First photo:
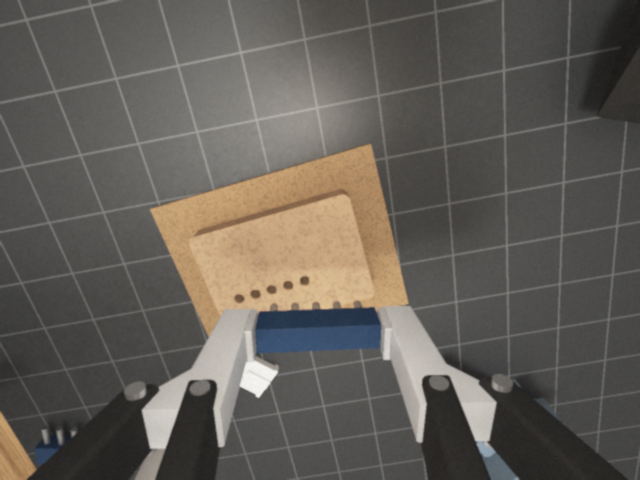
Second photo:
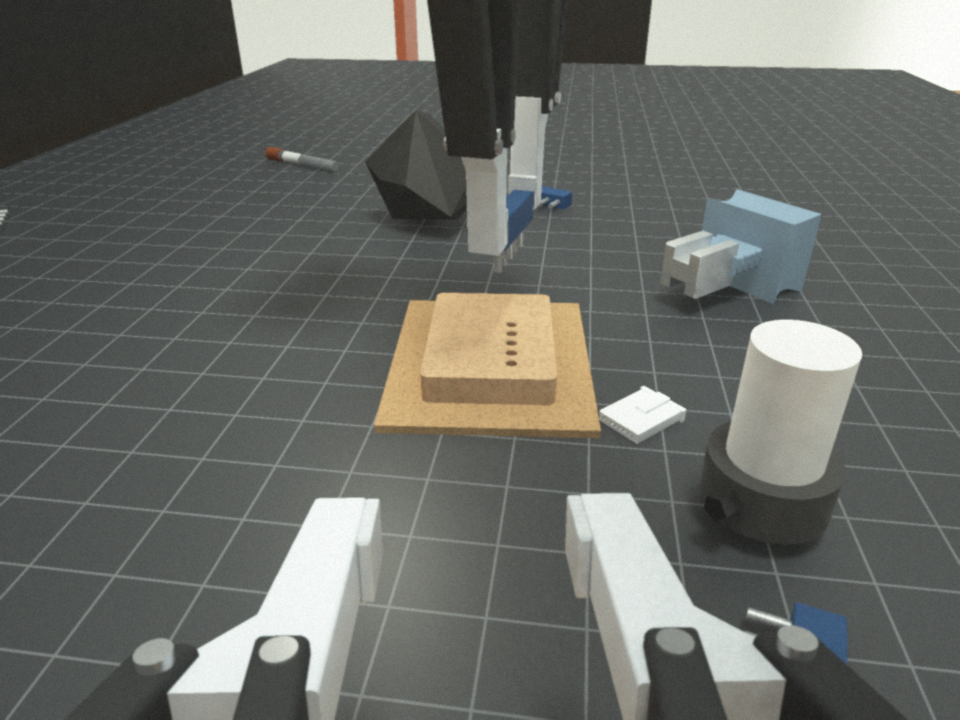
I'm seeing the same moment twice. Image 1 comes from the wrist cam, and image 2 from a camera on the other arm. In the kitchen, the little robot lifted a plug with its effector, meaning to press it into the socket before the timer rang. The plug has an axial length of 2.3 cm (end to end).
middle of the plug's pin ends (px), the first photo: (315, 305)
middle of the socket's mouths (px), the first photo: (271, 290)
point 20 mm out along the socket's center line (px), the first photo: (266, 312)
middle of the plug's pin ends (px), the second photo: (509, 257)
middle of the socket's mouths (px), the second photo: (511, 342)
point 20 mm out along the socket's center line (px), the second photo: (512, 297)
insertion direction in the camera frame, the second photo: [0.00, 0.86, 0.52]
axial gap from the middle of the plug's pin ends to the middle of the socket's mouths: 28 mm
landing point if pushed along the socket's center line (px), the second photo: (507, 317)
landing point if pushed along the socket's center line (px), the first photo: (315, 274)

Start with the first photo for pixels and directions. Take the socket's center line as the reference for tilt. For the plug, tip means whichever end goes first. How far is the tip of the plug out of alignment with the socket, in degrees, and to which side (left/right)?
2 degrees, left

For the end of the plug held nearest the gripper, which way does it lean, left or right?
right

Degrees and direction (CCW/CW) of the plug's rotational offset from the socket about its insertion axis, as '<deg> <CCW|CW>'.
16 CW

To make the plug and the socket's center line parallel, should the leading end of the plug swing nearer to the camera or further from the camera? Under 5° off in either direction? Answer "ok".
ok

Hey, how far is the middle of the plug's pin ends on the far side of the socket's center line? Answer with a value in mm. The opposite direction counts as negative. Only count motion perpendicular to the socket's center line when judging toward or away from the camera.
-10

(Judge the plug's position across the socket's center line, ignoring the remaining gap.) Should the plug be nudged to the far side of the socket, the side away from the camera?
Yes

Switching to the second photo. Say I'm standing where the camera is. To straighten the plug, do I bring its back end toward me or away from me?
Toward

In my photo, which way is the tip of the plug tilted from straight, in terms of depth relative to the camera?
Toward the camera

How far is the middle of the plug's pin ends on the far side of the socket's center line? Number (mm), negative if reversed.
22

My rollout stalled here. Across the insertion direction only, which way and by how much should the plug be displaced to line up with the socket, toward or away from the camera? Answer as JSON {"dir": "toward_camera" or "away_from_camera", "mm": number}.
{"dir": "toward_camera", "mm": 22}
